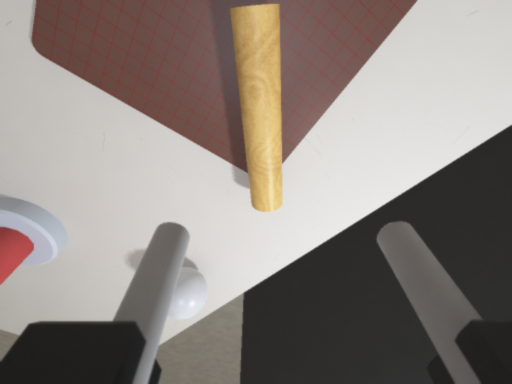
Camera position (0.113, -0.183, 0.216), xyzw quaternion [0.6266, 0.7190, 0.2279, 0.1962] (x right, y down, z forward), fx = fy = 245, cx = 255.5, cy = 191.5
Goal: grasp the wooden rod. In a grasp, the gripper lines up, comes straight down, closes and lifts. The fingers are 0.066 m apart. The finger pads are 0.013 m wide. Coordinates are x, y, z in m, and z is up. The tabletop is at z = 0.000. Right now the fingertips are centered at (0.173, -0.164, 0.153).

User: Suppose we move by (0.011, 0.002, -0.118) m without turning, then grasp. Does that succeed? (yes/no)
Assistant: no
